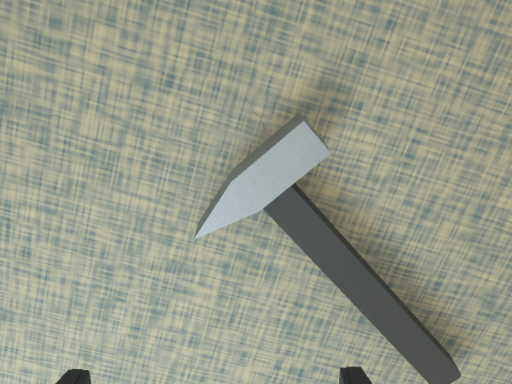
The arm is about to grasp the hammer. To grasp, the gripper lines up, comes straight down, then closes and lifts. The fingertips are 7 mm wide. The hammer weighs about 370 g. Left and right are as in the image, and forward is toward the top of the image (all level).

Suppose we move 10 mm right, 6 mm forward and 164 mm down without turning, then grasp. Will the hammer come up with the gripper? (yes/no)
no
